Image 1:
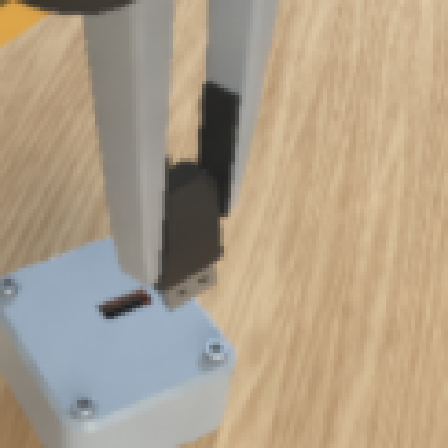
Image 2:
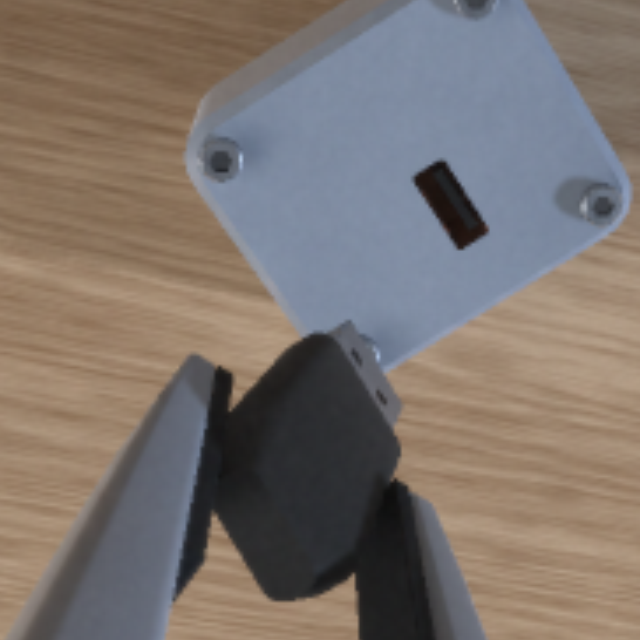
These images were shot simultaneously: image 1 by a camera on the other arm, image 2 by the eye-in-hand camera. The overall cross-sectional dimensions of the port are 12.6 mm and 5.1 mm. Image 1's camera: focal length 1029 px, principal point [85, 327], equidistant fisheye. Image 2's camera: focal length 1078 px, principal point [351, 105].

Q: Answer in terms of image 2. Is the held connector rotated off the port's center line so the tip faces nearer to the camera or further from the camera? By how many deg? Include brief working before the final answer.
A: Tip at [361, 371]
30 mm back along its center line: [300, 471]
If it were straight, that would be at [387, 521]
The difference has a component of 65.6 px nearer to the camera
At about 9.91 px/mm, that's 65.6 / 9.91 = 6.6 mm
Its rear end leans asin(6.6 / 30) = 13° that way, so its tip points further from the camera
Final answer: Further, 13°

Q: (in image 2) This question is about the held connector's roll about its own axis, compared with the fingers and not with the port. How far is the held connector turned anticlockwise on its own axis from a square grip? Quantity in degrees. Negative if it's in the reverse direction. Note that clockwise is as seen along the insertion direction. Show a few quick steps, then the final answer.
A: Across its tip, its midline runs from [334, 327] to [388, 415]
Square in the fingers, that would run from [321, 339] to [402, 403]
So it's rolled about 21° clockwise
Final answer: -21

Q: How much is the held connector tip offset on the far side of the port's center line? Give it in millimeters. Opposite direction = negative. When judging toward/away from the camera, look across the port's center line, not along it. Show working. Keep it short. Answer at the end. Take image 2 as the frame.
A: Image 2: tip at [361, 371], port at [451, 204]
Image 1: tip at [188, 290], port at [125, 304]
Let g be the gap along the axis, d the offset away from image 2's camera, and s the offset to the right in image 2
s ≈ -17.3 mm
In image 2 it looks 12.4 mm out along the axis: 0.34 g + 0.93 d + 0.16 s = 12.4
In image 1 it looks 3.6 mm out along the axis: 0.66 g + 0.22 d + 0.72 s = 3.6
Solving: g = 21.5 mm, d = 8.4 mm
Final answer: 8.4

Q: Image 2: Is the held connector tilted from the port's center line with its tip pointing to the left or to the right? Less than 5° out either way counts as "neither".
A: Right

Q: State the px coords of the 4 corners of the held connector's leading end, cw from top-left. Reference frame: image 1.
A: [158, 296], [206, 268], [218, 284], [169, 312]

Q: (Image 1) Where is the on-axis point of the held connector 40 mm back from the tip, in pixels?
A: [171, 188]

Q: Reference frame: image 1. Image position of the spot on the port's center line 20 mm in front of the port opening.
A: [128, 244]

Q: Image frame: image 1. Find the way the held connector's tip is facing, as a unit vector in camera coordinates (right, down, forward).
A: [0.16, 0.42, 0.89]

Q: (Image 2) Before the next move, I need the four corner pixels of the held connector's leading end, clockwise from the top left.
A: [319, 337], [350, 318], [404, 406], [372, 424]

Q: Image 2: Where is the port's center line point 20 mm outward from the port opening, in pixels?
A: [478, 256]

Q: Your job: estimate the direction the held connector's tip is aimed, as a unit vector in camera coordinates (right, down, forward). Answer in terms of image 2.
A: [0.19, -0.06, 0.98]

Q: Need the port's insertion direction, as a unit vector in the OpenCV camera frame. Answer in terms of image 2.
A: [-0.07, -0.21, 0.97]

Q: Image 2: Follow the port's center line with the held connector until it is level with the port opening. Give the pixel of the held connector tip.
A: [349, 300]

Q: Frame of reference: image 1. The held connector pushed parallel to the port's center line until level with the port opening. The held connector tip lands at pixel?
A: [180, 354]

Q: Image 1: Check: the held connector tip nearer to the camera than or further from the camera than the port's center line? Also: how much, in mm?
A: Nearer, 13.5 mm
